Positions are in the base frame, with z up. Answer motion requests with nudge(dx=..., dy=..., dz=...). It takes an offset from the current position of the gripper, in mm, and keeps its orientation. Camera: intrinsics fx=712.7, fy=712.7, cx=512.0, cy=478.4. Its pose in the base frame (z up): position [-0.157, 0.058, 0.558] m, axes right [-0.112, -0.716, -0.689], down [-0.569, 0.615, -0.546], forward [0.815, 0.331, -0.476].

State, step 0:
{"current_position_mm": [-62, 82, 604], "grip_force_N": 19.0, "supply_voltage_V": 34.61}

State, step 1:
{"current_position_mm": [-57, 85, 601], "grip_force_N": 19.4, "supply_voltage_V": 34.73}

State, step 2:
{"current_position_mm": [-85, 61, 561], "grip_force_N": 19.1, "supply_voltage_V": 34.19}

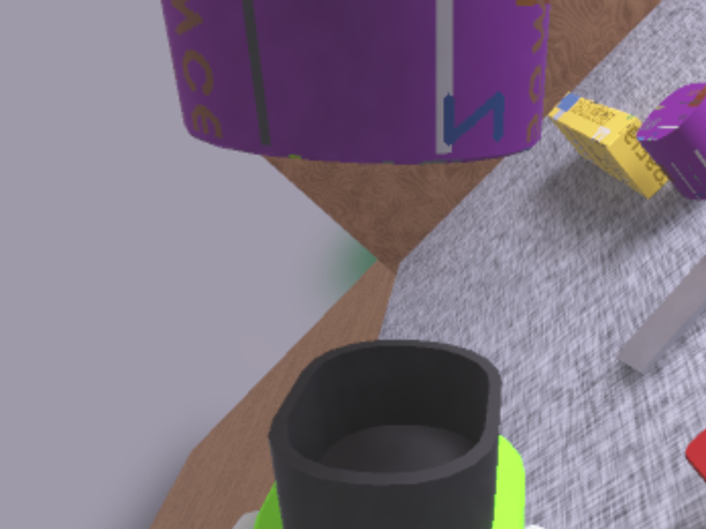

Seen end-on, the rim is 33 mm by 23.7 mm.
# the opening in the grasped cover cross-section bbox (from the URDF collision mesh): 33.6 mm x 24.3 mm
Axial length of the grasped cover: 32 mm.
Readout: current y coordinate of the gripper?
61
